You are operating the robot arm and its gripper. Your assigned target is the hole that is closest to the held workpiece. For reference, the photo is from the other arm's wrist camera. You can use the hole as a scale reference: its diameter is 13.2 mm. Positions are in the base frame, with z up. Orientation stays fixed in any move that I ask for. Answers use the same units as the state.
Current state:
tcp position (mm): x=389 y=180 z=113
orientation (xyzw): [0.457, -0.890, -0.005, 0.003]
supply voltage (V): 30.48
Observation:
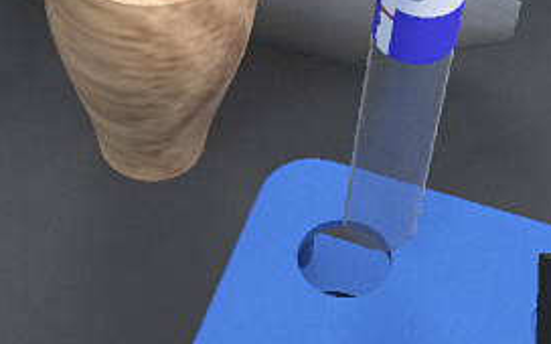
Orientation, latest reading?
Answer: [0.457, -0.890, -0.005, 0.003]
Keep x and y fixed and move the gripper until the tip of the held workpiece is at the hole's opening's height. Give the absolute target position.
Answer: x=389 y=180 z=105
